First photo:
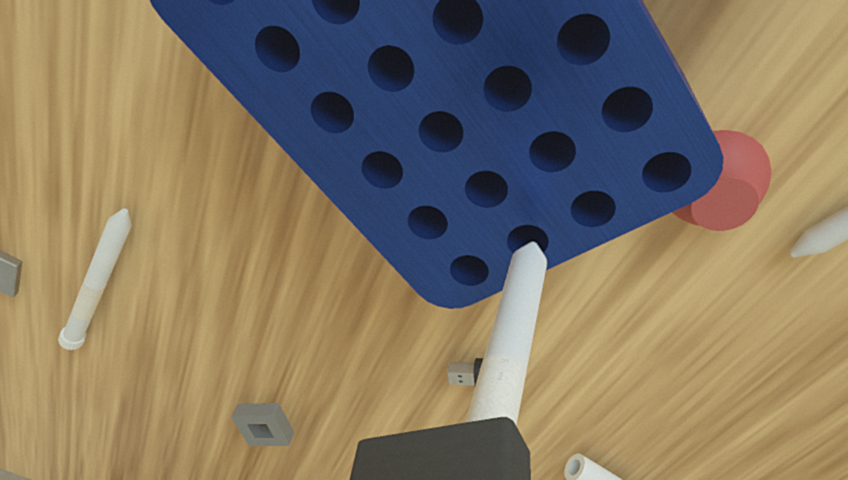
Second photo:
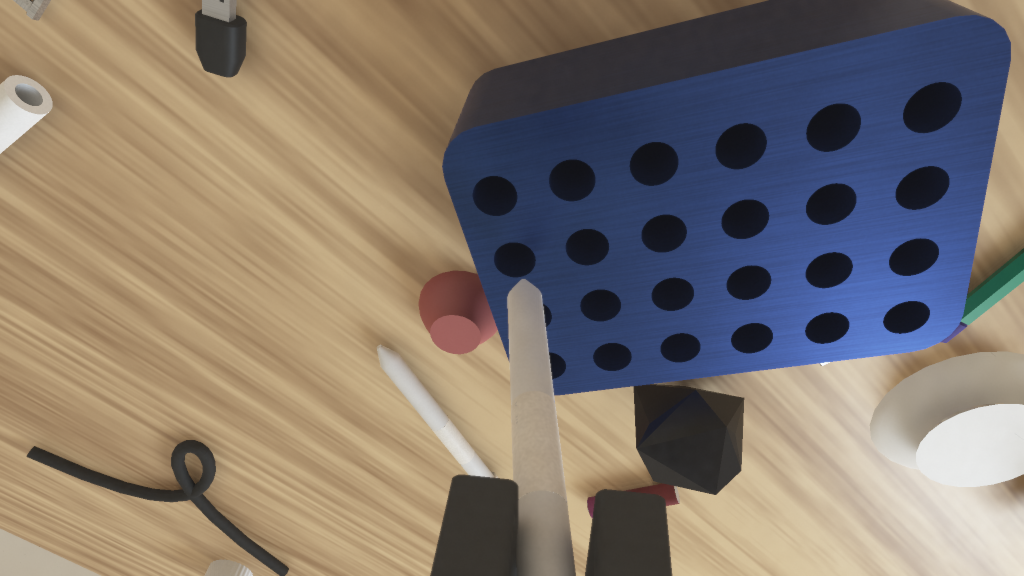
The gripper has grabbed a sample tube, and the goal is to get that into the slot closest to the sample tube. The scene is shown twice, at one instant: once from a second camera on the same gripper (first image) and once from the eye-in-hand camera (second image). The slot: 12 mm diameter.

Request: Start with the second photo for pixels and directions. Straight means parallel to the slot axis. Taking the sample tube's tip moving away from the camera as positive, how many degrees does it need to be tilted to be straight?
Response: -5.1°

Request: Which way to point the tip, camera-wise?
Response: Toward the camera.

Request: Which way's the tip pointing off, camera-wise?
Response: Away from the camera.

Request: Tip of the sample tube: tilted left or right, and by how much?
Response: Left by 5.5°

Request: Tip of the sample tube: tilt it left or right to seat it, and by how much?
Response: Right by 5.5°

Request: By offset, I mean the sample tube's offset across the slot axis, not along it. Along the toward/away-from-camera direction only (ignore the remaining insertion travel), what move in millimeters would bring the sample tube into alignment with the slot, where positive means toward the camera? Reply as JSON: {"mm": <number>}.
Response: {"mm": 2.4}

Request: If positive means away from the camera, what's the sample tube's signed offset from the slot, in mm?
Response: +2.4 mm

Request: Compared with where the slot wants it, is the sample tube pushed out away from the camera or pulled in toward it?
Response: Pushed out

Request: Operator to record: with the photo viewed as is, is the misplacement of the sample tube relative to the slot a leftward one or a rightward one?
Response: Rightward

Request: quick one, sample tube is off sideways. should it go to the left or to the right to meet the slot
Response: to the left
